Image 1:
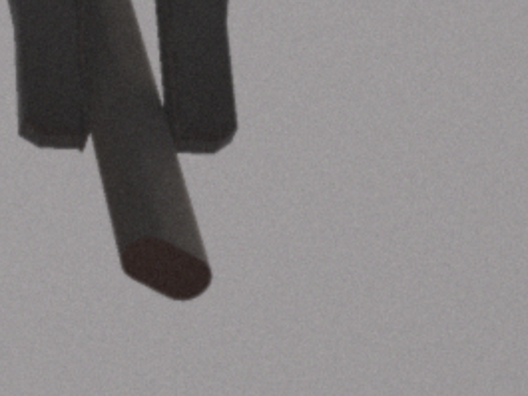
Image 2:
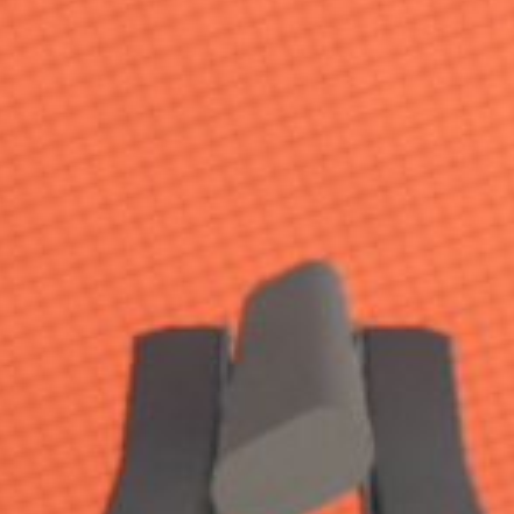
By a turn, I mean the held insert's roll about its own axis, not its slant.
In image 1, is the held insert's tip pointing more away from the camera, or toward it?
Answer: Toward

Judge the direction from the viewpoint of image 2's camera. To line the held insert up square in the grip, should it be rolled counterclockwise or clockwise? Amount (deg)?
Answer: Clockwise, 29 deg

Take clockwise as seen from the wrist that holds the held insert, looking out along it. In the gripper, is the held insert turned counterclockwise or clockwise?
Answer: Counterclockwise

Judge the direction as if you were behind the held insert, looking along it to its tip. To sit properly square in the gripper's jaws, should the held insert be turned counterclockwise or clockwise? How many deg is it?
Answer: Clockwise, 29 deg

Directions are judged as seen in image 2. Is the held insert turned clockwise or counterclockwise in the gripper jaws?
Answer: Counterclockwise
